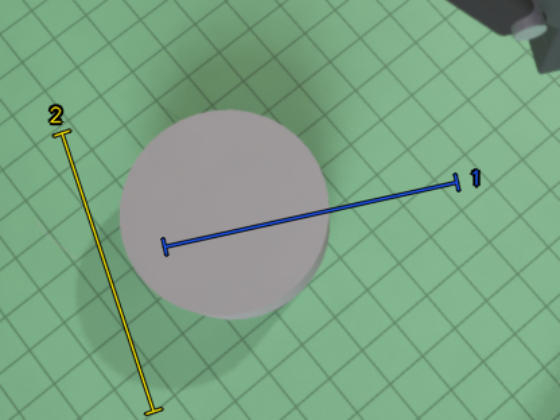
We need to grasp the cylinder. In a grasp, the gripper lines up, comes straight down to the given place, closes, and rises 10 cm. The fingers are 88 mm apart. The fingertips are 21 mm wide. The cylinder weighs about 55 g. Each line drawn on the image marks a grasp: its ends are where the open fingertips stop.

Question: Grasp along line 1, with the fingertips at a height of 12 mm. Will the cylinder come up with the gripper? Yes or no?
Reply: No
